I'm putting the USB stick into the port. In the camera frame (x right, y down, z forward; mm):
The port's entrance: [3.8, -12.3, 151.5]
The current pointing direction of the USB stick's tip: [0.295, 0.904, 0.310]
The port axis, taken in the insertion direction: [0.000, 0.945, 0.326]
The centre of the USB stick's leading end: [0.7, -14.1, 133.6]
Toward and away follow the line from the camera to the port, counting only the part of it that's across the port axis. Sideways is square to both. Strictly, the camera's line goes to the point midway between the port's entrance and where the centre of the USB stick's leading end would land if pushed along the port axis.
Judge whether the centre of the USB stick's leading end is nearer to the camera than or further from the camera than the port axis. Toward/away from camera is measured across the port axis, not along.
nearer
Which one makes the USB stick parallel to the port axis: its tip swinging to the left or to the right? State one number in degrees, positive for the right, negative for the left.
-17
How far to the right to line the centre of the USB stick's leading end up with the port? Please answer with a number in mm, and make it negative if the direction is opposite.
+3
